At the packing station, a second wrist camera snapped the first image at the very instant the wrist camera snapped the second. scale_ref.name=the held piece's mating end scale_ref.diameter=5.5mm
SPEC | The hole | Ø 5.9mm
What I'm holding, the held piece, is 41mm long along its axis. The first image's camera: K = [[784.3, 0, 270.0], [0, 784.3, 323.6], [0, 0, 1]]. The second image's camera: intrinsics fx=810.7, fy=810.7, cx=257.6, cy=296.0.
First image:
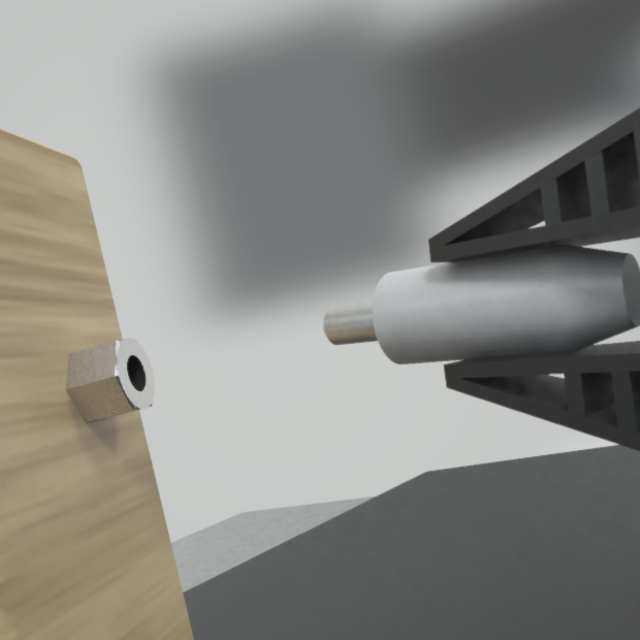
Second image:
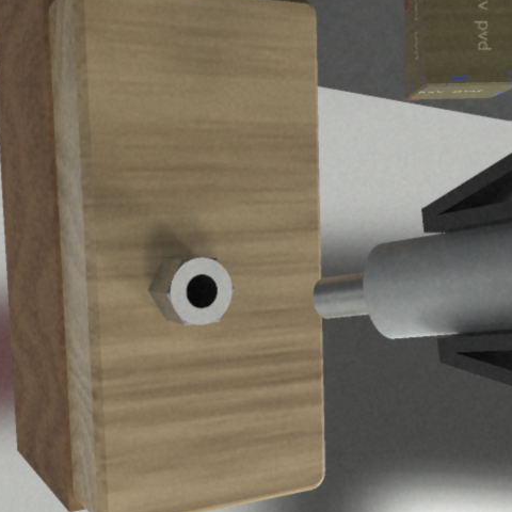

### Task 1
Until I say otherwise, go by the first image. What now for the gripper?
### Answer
Swing the held piece's tail end 6.7° up in the image and 23.3° away from the camera, pivoting on its leading end. Move the held piece 0.9 mm up in the image and 3.2 mm away from the camera. Then push it straight in.
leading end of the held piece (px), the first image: (330, 326)
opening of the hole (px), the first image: (136, 373)
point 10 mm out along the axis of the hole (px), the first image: (193, 357)
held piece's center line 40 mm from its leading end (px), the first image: (628, 290)
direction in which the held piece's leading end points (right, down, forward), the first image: [-0.76, 0.10, 0.64]
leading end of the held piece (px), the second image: (320, 298)
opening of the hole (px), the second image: (201, 291)
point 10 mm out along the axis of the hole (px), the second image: (227, 295)
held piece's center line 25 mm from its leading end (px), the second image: (493, 278)
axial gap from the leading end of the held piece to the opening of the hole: 32.9 mm
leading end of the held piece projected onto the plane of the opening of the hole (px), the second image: (218, 283)
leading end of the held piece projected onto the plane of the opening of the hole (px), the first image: (128, 381)
